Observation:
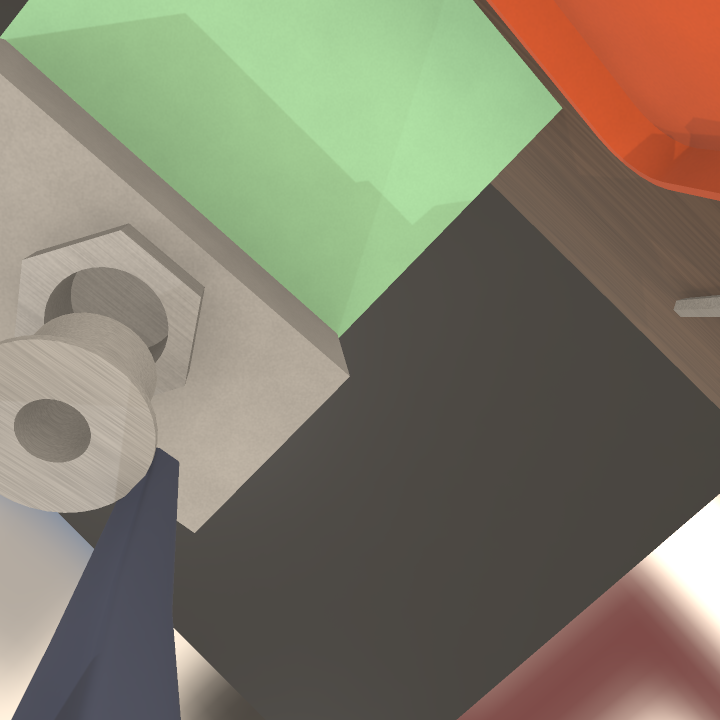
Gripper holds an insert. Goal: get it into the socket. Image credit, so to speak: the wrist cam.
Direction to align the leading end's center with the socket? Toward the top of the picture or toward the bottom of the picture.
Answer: up
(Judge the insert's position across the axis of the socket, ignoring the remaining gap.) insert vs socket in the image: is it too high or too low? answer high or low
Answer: low
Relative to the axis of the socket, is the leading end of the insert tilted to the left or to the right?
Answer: right
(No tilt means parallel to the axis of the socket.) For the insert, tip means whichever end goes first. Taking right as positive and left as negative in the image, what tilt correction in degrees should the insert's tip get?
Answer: -4°
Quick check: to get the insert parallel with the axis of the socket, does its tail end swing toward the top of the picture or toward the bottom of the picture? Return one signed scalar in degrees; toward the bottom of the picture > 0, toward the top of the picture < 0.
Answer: -6
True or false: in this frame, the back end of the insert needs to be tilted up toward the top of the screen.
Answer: True
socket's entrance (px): [107, 325]
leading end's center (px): [91, 371]
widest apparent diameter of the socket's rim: 126 px
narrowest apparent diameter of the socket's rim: 111 px
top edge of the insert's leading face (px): [81, 312]
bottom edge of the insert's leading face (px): [101, 426]
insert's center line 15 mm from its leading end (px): [70, 405]
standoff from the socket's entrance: 16 mm
